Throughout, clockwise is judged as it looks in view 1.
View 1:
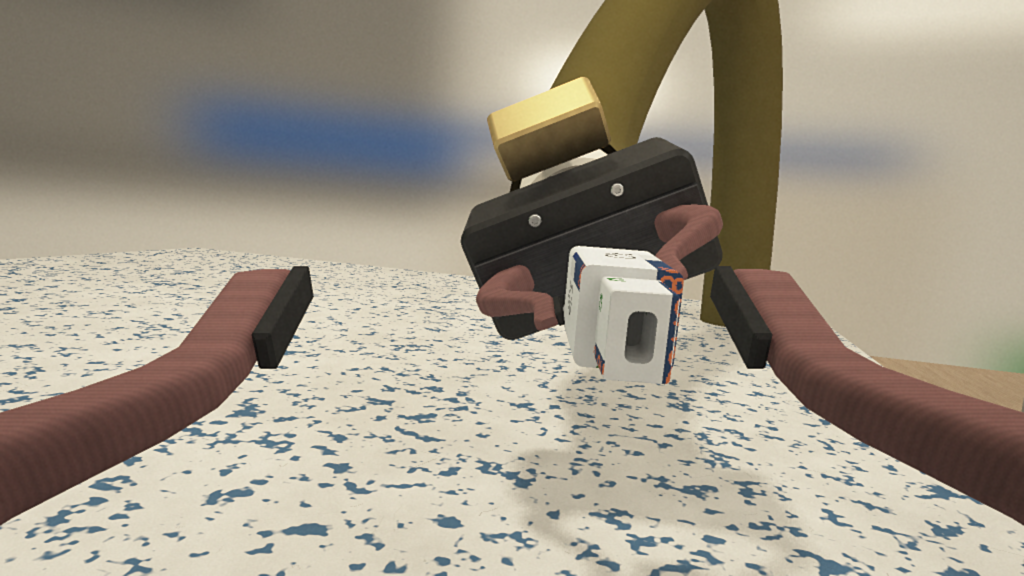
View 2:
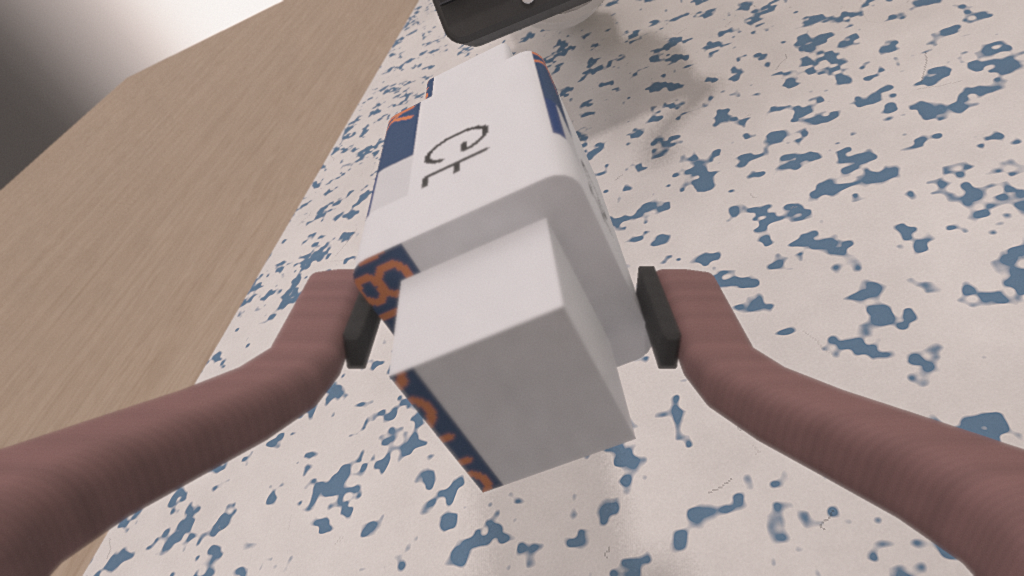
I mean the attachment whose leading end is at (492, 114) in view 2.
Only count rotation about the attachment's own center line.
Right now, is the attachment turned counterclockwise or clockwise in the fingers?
Clockwise
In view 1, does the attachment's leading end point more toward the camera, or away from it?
Toward
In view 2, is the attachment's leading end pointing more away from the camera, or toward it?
Away
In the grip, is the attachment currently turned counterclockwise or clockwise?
Clockwise
